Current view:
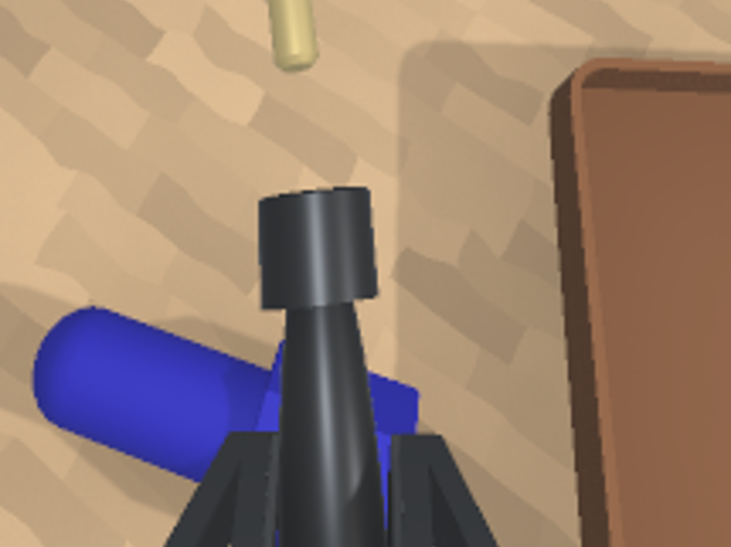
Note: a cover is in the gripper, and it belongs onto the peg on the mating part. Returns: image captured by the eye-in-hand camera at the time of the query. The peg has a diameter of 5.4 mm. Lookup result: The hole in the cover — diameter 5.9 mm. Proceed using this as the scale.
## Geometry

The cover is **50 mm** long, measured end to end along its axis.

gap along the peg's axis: 13.9 mm
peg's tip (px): [297, 67]

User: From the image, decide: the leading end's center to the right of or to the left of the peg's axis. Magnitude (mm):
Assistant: 0.0 mm

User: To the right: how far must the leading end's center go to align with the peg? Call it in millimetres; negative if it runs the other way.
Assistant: 0.0
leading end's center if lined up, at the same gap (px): [314, 199]
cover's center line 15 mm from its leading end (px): [323, 370]

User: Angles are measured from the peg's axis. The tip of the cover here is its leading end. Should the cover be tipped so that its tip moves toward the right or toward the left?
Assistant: Its tip should move toward the left.

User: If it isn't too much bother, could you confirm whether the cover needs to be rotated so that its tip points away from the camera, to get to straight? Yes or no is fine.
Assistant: Yes

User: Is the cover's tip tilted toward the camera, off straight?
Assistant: Yes.
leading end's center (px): [314, 193]
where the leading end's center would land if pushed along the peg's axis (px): [296, 59]
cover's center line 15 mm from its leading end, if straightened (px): [336, 368]

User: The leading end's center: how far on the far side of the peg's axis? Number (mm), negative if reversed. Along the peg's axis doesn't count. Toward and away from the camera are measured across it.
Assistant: -3.8

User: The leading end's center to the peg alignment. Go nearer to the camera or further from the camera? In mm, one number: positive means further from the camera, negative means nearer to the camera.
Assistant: 3.8
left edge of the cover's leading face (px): [257, 200]
